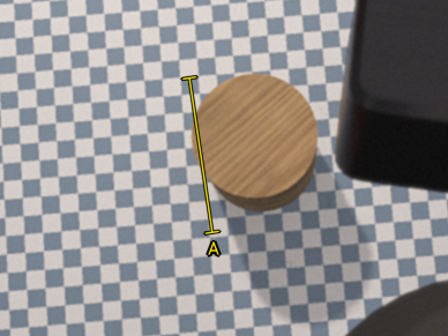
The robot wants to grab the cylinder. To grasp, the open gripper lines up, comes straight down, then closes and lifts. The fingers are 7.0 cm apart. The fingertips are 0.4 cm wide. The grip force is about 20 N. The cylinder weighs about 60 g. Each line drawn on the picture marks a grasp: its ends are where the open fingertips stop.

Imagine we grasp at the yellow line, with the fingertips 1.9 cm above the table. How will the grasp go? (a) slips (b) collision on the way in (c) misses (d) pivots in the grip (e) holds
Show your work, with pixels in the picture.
Open fingertips: (189, 78) and (212, 232)
Way in: clear.
The fingers overlap it by 3.0 cm from their tips.
They meet a corner or a slope.
That's too steep for friction to hold.
Answer: a
